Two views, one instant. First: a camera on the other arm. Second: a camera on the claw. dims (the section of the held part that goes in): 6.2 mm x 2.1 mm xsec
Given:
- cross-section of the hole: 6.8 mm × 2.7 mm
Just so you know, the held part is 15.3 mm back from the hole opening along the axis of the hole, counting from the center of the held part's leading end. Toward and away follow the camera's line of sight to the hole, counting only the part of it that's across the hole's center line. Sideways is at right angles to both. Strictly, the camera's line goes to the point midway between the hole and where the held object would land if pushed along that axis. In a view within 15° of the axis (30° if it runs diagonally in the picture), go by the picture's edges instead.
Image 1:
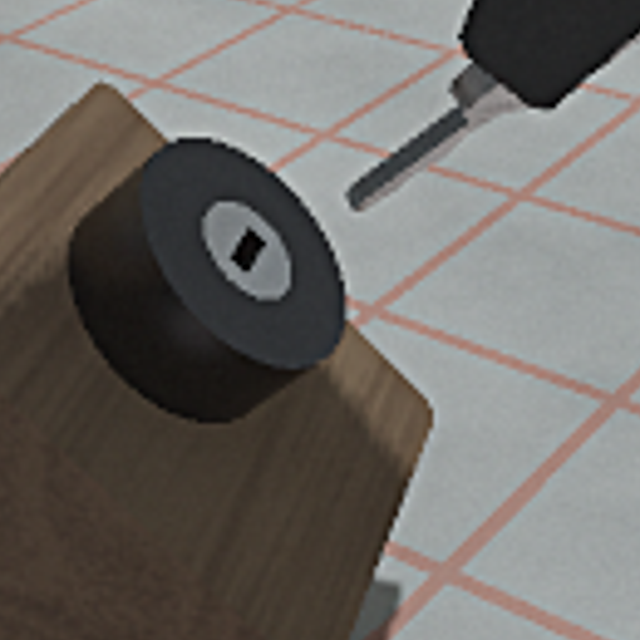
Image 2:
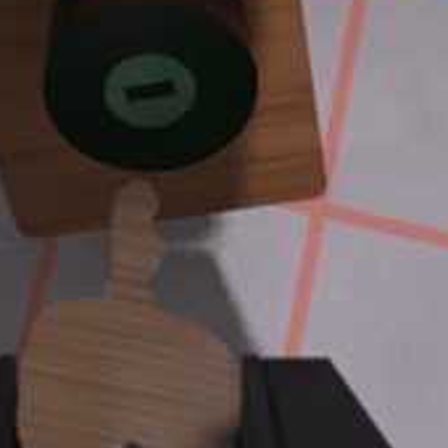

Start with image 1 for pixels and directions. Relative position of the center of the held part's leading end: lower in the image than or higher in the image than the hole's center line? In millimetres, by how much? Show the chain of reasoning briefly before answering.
Tip at (354, 202), hole at (248, 250)
Gap along the axis ≈ 15.3 mm
Pushed straight in, it lands at (258, 276)
Its miss has a component of 27.5 px toward the bottom of the picture
Scale that way ≈ 9.28 px/mm
Offset = 27.5 / 9.28 = 3.0 mm
=> 3.0 mm lower

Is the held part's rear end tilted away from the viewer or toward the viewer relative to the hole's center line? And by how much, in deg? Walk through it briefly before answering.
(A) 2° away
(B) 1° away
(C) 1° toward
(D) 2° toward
If it were straight, the held part would be seen about 58° from end-on
It's seen about 56° from end-on
Its rear end leans 58 - 56 = 2° toward the viewer, so its tip points away from the viewer
=> D

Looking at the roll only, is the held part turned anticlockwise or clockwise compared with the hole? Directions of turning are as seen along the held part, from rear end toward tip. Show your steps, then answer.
Across its tip, its midline runs from (349, 194) to (359, 211)
Matched to the hole, that would run from (347, 195) to (361, 209)
So it's rolled about 25° clockwise
=> Clockwise

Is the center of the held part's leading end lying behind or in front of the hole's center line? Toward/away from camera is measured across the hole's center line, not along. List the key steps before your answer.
Image 1: tip at (354, 202), hole at (248, 250)
Image 2: tip at (139, 187), hole at (150, 91)
Let g be the gap along the axis, d the offset away from image 1's camera, and s the offset downward in image 1
s ≈ 3.0 mm
In image 1 it looks 11.6 mm out along the axis: 0.82 g + 0.58 d - 0.01 s = 11.6
In image 2 it looks -1.8 mm across the axis (right is positive): 1.0 d - 0.06 s = -1.8
Solving: g = 15.3 mm, d = -1.6 mm
=> In front
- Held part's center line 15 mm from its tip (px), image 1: (457, 126)
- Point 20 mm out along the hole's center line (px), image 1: (374, 150)
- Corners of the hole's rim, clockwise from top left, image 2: (123, 87), (173, 79), (176, 94), (127, 102)
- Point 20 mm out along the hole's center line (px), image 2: (154, 196)
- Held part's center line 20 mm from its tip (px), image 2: (133, 318)
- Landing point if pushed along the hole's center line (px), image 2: (137, 108)
